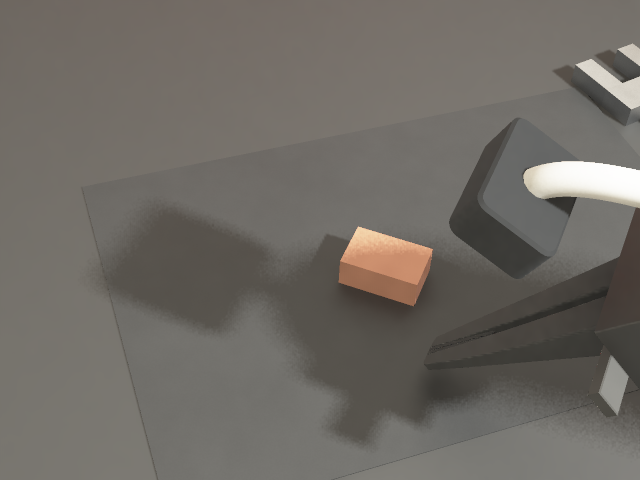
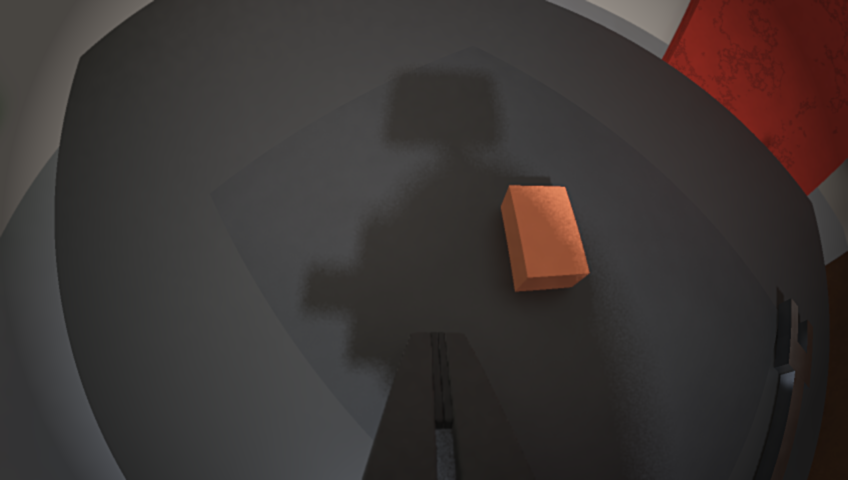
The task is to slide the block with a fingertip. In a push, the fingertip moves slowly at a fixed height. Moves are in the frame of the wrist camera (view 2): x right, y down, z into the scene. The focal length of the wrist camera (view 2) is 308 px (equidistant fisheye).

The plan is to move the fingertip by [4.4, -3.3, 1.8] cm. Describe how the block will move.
It slides, and turns counterclockwise by about 30° (seen from above).
